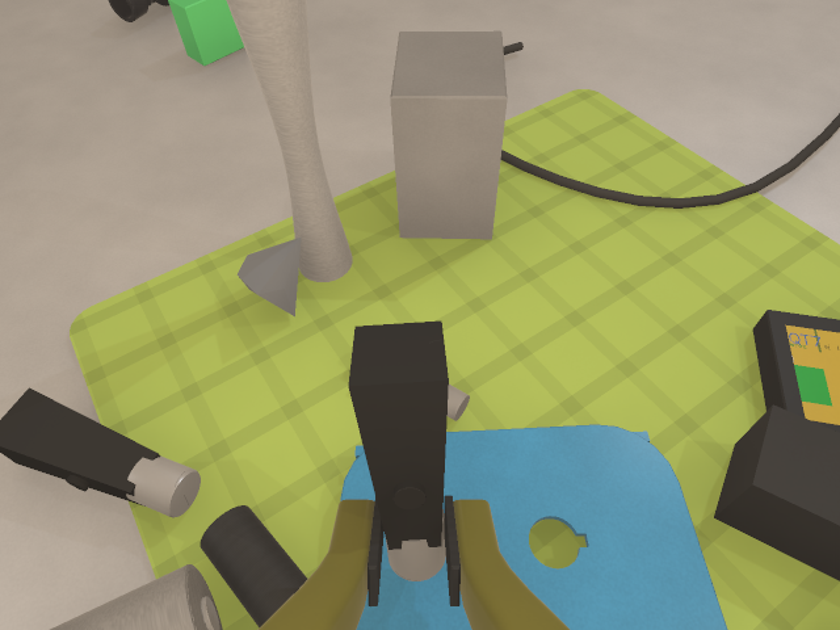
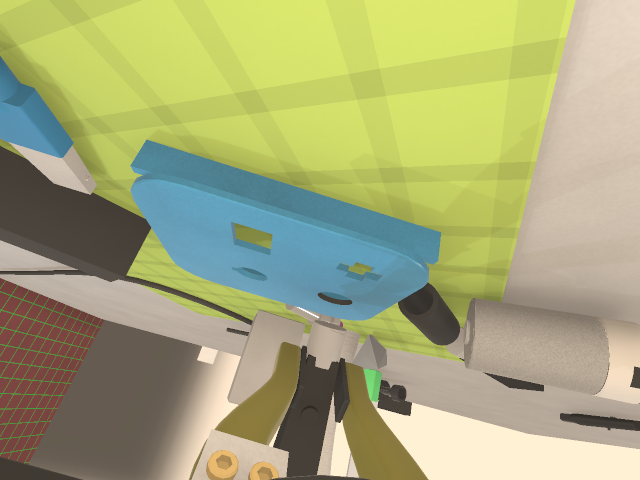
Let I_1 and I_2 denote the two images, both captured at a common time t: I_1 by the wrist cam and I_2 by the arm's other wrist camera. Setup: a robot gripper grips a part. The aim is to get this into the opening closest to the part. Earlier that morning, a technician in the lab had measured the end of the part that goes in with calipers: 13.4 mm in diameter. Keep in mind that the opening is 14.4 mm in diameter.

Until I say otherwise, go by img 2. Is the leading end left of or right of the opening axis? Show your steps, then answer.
Leading end at (330, 325), opening at (334, 298)
Gap along the axis ≈ 11.9 mm
Pushed straight in, it lands at (337, 295)
Its miss has a component of 1.8 px right
Scale that way ≈ 2.51 px/mm
Offset = 1.8 / 2.51 = 0.7 mm
=> Right

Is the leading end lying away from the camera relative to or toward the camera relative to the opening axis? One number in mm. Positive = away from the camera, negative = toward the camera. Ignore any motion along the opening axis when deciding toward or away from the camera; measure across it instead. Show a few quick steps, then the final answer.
Img 2: leading end at (330, 325), opening at (334, 298)
Img 1: leading end at (417, 555), opening at (417, 548)
Let g be the gap along the axis, d the offset away from img 2's camera, and s the offset to the right in img 2
s ≈ 0.7 mm
In img 2 it looks 10.0 mm out along the axis: 0.96 g + 0.28 d = 10.0
In img 1 it looks -1.6 mm out along the axis: 0.26 g + 0.96 d - 0.11 s = -1.6
Solving: g = 11.8 mm, d = -4.8 mm
=> -4.8

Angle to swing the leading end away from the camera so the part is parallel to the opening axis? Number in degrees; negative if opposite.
20
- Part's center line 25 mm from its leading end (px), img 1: (410, 481)
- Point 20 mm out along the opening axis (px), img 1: (415, 523)
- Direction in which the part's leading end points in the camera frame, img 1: [0.06, 0.85, 0.52]
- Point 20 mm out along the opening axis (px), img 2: (323, 348)
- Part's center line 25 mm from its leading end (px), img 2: (312, 391)
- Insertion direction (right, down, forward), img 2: [0.24, -0.87, 0.43]
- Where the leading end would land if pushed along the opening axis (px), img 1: (418, 568)
